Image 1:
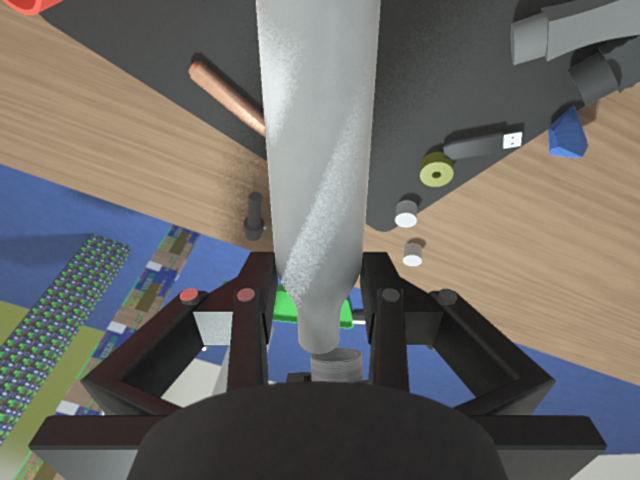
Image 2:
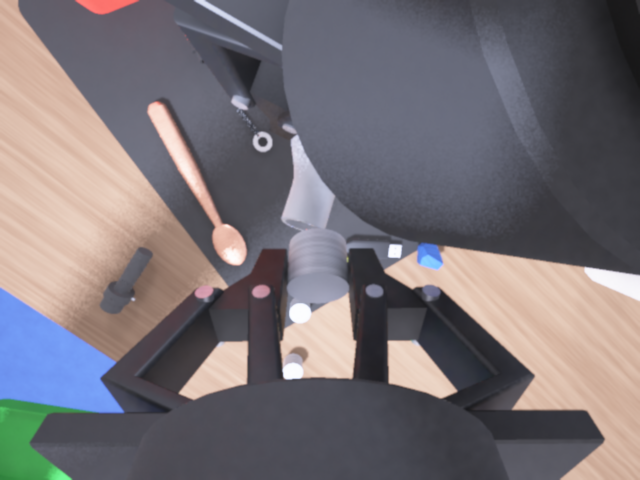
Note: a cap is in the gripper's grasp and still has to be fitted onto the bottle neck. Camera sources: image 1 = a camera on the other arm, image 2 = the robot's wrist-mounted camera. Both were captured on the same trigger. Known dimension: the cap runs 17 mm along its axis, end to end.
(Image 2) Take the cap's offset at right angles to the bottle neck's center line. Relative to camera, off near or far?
Near
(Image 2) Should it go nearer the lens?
No
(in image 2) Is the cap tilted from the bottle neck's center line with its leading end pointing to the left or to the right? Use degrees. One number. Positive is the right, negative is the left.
-12.7
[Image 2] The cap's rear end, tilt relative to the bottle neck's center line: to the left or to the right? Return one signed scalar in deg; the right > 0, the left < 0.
12.7
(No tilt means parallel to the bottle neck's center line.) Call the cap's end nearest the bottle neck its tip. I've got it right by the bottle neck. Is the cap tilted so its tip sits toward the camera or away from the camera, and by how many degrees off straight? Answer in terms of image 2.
Tip away from the camera, 28.4°
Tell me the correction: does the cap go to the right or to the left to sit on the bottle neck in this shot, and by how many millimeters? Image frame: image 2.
To the left, 7.2 millimeters
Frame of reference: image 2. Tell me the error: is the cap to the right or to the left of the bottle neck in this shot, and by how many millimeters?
To the right, 7.2 millimeters
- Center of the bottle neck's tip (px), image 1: (318, 338)
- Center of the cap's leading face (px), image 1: (336, 354)
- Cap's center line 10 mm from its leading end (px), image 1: (337, 380)
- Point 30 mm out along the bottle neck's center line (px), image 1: (319, 391)
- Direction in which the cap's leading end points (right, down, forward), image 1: [-0.06, -1.00, 0.05]
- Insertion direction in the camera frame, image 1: [0.00, -0.89, -0.46]
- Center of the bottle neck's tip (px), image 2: (302, 226)
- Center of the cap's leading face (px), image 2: (318, 245)
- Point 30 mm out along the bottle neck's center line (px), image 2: (276, 308)
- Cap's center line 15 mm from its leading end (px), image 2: (318, 282)
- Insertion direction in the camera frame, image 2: [0.28, -0.94, 0.18]
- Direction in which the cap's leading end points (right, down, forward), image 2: [-0.01, -0.80, 0.61]
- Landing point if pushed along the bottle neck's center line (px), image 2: (322, 231)
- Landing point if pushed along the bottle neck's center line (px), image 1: (336, 344)
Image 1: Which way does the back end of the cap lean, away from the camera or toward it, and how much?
Toward the camera, 30.6 degrees.
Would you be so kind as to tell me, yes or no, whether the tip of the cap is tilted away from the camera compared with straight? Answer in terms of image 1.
Yes
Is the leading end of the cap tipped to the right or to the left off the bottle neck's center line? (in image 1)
Left
